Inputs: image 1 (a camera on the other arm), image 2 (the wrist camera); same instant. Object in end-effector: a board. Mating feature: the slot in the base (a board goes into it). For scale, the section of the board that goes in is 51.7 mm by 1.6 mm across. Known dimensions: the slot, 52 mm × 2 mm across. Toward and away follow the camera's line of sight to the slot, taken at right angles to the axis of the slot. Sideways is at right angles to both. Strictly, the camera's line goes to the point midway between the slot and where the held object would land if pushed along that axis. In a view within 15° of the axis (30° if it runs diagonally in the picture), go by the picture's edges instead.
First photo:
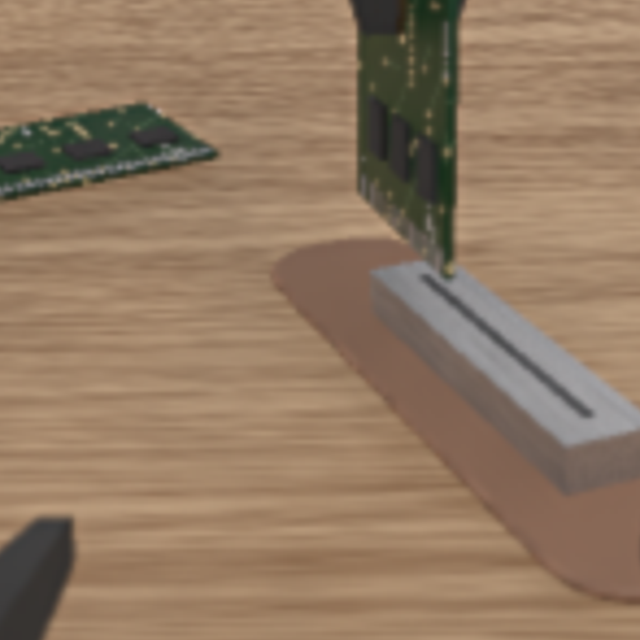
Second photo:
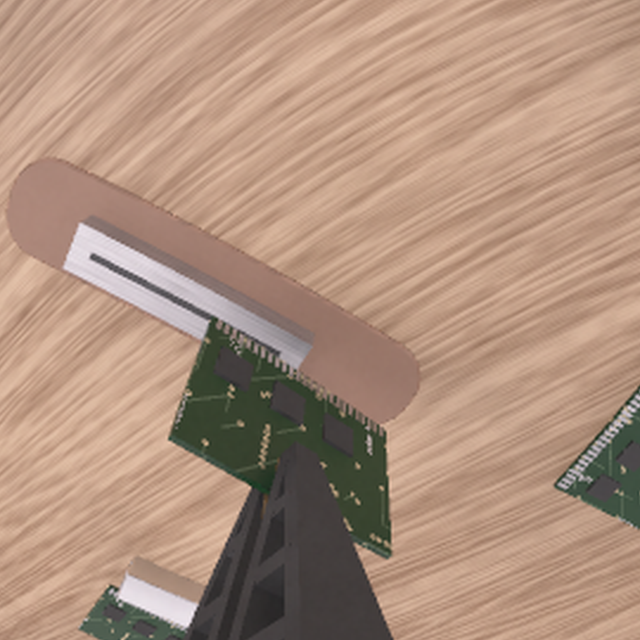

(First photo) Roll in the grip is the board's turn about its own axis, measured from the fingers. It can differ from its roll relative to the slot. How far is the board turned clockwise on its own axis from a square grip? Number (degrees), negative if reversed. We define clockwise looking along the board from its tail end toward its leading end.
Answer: 0

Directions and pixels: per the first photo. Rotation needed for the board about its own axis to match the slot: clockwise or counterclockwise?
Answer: Counterclockwise

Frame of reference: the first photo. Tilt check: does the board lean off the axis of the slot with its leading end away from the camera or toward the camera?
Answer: Toward

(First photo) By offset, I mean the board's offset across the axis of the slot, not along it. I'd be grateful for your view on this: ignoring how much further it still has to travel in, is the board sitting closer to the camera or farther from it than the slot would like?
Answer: farther

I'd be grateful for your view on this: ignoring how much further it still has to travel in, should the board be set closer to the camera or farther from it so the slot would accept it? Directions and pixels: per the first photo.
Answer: closer

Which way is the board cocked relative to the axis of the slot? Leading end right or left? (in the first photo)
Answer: Left

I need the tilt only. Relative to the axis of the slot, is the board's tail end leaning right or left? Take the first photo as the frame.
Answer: Right

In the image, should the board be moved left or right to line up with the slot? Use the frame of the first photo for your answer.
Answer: Right

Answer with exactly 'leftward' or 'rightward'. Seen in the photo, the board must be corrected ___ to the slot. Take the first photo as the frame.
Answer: rightward
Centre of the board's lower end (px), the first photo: [401, 232]
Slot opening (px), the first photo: [499, 339]
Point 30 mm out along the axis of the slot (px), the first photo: [497, 133]
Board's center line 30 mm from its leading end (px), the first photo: [403, 38]
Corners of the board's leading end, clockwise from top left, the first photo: [357, 194], [366, 193], [453, 279], [442, 279]
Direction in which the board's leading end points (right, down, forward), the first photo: [0.00, 0.96, 0.29]
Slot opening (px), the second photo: [184, 304]
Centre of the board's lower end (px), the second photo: [302, 376]
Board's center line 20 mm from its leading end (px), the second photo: [296, 432]
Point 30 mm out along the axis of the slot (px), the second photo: [143, 366]
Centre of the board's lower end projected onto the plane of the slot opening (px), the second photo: [304, 367]
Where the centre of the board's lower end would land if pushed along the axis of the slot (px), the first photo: [402, 260]
